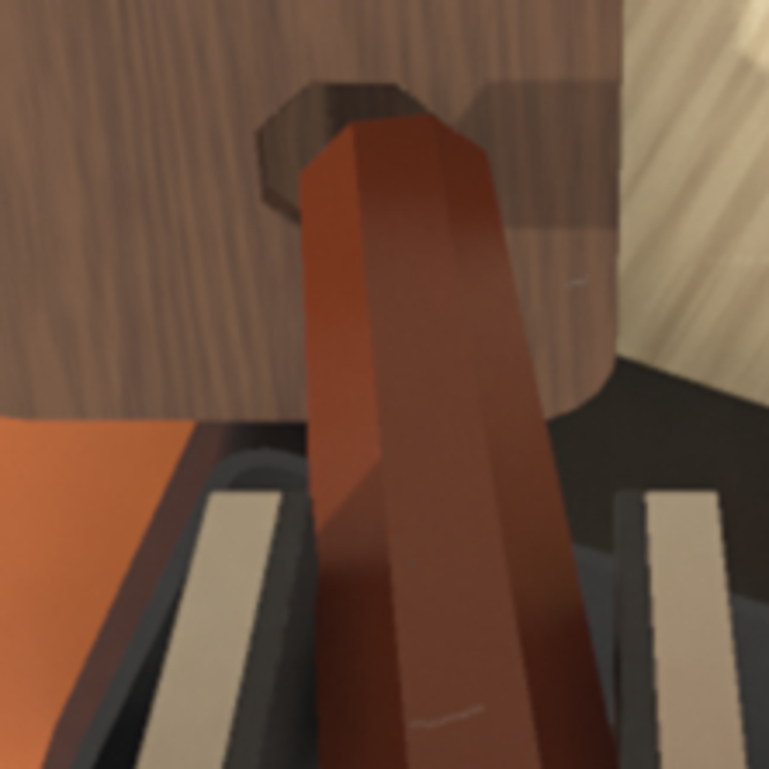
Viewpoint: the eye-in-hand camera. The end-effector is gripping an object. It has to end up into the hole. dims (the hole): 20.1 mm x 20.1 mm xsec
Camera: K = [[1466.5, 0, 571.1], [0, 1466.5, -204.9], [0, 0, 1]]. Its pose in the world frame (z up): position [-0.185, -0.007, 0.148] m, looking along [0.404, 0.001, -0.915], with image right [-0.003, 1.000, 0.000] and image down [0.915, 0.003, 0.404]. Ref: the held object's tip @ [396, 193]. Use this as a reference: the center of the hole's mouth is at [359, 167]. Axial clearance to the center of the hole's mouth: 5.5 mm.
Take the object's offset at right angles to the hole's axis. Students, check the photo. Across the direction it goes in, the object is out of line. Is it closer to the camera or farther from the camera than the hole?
Closer
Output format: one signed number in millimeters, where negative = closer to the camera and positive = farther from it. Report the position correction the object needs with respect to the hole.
2.1
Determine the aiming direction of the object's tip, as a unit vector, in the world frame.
[-0.02, -0.19, -0.98]
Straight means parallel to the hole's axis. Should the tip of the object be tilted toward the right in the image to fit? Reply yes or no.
yes
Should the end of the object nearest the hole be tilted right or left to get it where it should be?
right
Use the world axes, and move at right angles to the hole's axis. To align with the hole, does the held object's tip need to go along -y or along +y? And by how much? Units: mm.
4.4 mm -y
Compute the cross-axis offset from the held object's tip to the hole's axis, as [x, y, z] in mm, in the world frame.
[1.3, -4.4, 0.0]
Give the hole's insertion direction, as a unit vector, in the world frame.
[0.00, 0.00, -1.00]
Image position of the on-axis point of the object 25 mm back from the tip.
[420, 392]
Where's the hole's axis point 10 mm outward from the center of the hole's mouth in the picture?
[345, 234]
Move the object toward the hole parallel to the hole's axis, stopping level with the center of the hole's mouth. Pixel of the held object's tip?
[402, 157]
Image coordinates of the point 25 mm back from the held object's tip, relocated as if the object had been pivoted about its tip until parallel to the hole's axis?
[362, 392]
